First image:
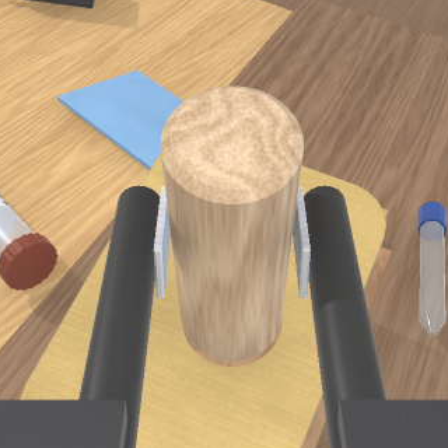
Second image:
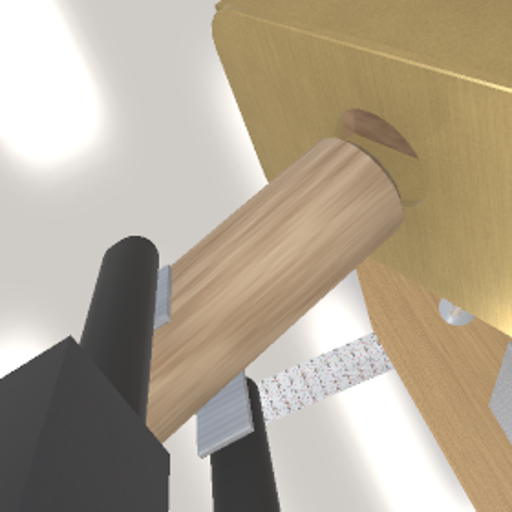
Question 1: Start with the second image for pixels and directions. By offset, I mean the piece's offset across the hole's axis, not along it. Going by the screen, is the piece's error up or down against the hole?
The error is down on the screen.
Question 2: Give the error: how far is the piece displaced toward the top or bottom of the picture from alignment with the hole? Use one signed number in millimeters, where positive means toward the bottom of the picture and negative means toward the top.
+1.4 mm
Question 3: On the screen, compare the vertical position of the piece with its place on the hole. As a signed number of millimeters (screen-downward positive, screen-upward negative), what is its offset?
+1.4 mm
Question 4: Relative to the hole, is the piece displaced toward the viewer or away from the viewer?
Toward the viewer
